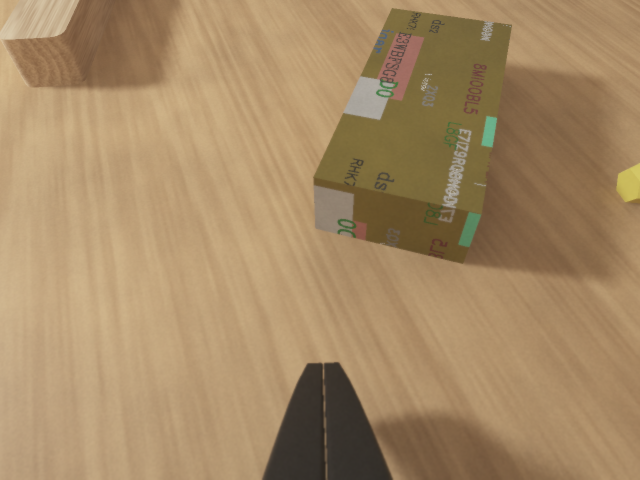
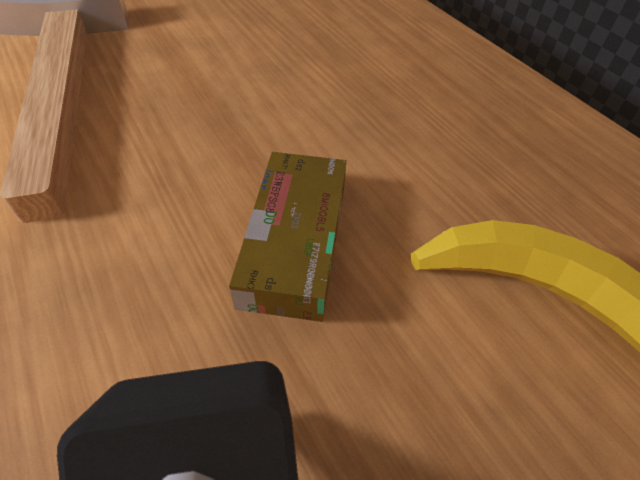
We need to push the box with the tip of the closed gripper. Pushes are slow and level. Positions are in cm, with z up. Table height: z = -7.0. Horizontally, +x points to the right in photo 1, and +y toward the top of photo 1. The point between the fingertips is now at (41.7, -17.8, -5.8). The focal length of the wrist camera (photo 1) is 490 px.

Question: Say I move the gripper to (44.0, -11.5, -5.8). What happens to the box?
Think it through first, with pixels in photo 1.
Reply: The push goes from (323, 381) to (393, 198).
In photo 1, it goes mostly up.
The center of mass is at (422, 117).
The push's line passes through the center of mass.
Pushing up, through the center of mass, slides it with almost no turn.
Answer: It slides along with almost no turn.

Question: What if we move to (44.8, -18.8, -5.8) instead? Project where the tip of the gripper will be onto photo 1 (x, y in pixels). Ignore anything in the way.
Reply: (452, 420)
